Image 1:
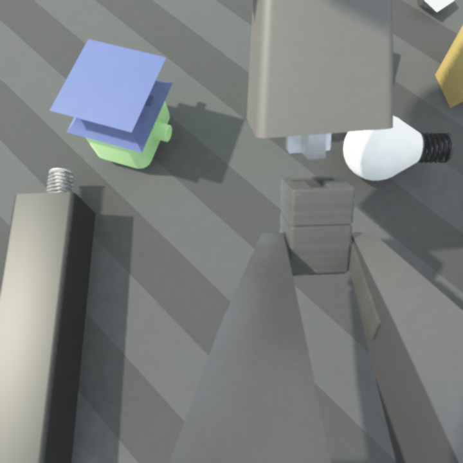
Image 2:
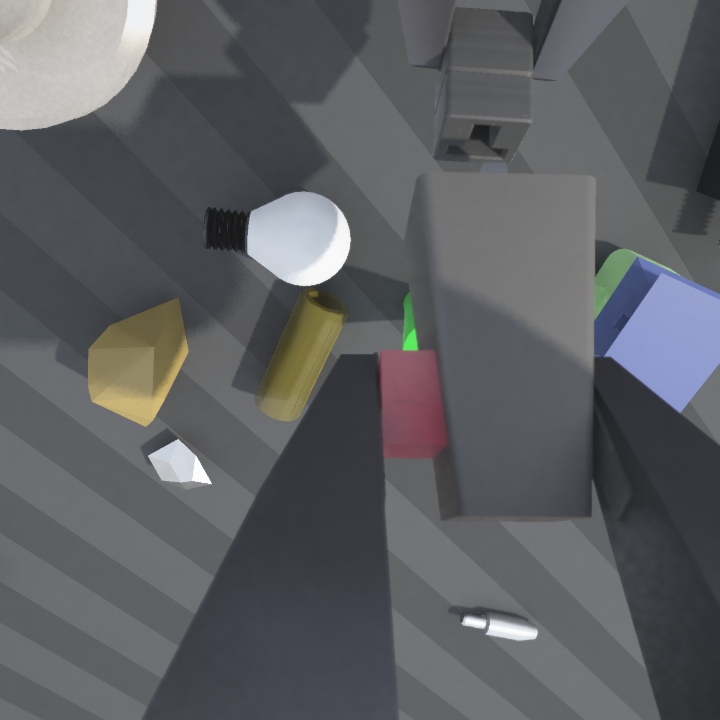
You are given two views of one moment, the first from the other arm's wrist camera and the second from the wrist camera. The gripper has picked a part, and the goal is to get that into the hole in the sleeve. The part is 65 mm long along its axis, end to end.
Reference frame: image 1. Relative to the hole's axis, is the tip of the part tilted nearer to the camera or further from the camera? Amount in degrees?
further, 7°
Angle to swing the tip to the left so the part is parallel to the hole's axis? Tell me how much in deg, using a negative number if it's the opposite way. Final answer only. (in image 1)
1
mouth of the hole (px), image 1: [316, 182]
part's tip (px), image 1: [311, 153]
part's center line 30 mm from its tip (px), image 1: [314, 25]
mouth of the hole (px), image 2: [479, 142]
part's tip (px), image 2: [488, 178]
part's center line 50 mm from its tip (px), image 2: [504, 430]
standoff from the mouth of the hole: 8 mm
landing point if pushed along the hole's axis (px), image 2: [488, 142]
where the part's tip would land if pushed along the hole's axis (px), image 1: [309, 182]
